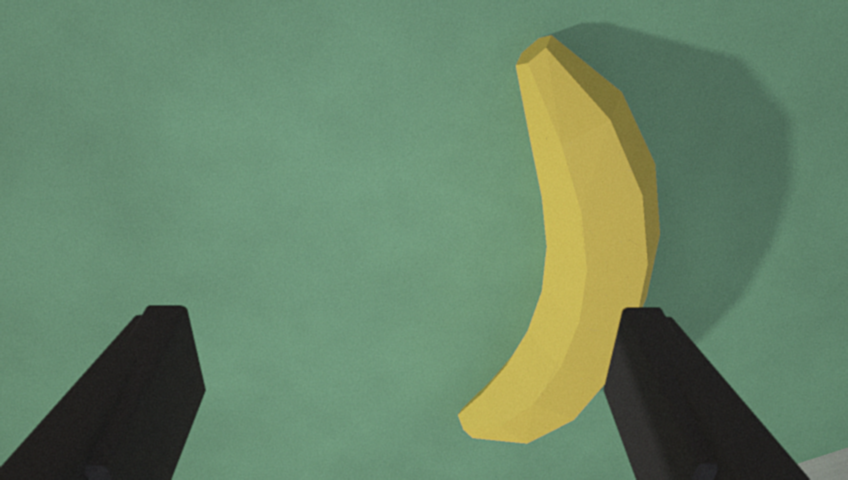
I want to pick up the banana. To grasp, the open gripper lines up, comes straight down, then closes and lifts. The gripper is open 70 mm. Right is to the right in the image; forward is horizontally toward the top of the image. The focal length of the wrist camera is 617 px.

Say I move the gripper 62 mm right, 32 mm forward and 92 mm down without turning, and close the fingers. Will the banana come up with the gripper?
No.

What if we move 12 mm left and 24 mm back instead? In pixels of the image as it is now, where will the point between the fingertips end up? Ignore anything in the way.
(345, 448)

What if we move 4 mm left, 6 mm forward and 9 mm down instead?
(382, 290)

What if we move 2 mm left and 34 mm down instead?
(399, 244)
